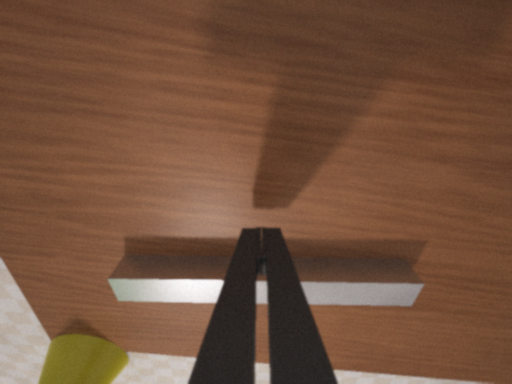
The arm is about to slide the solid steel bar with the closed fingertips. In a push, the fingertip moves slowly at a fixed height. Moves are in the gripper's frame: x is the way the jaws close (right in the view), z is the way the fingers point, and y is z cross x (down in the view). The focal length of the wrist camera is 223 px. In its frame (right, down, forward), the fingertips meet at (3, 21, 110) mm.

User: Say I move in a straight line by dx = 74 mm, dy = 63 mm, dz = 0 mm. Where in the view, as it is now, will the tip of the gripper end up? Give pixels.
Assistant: (380, 312)

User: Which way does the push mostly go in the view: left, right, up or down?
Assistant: right

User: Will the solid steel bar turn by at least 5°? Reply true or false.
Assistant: true

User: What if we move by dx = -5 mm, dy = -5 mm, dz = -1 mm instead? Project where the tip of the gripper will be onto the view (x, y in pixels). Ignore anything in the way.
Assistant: (250, 227)

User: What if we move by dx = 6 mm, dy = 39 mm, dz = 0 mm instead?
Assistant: (272, 286)

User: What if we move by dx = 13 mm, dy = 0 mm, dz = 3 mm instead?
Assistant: (286, 231)

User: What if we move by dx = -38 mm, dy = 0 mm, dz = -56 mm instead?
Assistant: (125, 371)
